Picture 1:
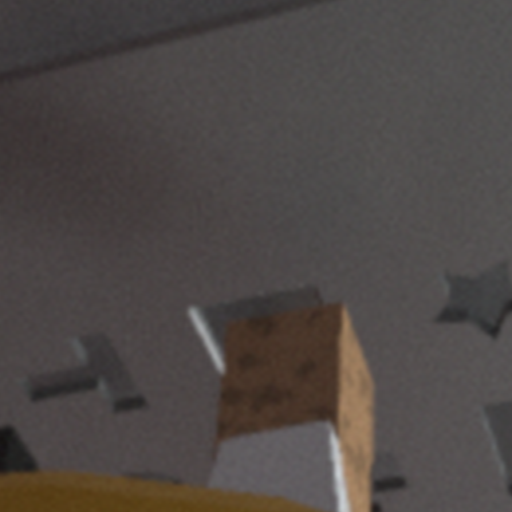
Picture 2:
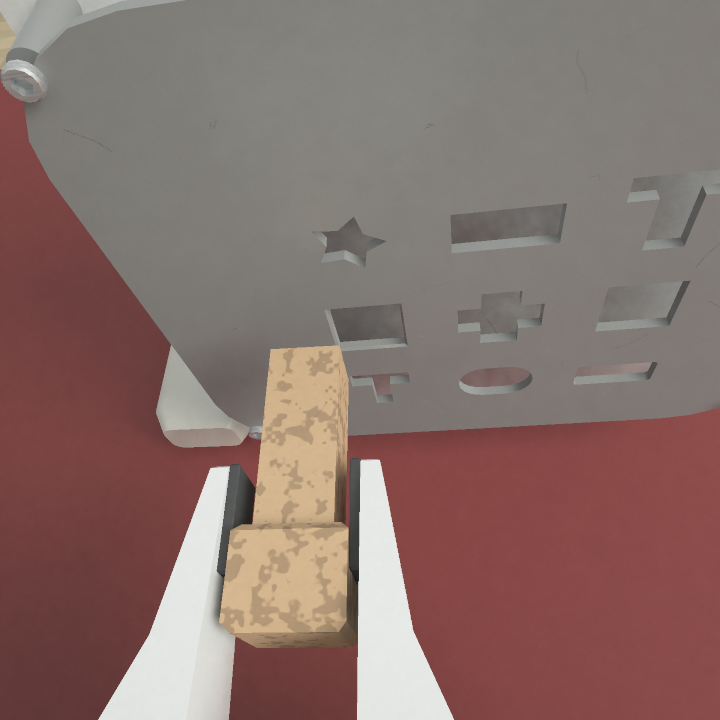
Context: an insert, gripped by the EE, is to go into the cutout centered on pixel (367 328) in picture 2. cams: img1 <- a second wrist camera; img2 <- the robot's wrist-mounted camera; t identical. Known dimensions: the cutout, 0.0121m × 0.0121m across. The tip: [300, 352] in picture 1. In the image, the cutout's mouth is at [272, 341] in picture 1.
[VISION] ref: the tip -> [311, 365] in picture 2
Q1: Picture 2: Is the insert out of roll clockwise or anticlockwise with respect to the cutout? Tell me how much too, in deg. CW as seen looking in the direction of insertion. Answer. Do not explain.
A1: 2 degrees clockwise

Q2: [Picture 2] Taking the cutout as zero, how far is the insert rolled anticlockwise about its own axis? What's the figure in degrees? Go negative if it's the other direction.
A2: -2

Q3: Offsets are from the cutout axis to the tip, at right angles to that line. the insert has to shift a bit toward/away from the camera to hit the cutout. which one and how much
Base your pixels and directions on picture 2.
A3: away, 4 mm

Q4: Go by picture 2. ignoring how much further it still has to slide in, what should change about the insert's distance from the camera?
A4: make it farther

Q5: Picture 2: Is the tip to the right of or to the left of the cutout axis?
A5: left
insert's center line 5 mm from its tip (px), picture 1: [298, 393]
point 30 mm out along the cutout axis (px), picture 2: [367, 494]
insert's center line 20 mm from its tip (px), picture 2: [304, 486]
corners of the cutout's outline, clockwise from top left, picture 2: [327, 311], [399, 305], [405, 345], [339, 350]
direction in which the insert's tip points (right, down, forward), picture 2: [0.01, -0.85, 0.53]
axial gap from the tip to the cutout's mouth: 11 mm
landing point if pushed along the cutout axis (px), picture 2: [314, 311]
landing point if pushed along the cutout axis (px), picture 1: [305, 271]

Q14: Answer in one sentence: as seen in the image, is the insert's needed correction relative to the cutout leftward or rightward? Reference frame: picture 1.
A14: Its needed correction is leftward.

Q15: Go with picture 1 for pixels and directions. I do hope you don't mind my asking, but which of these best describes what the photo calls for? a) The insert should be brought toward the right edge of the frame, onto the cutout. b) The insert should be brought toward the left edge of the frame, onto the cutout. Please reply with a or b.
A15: b
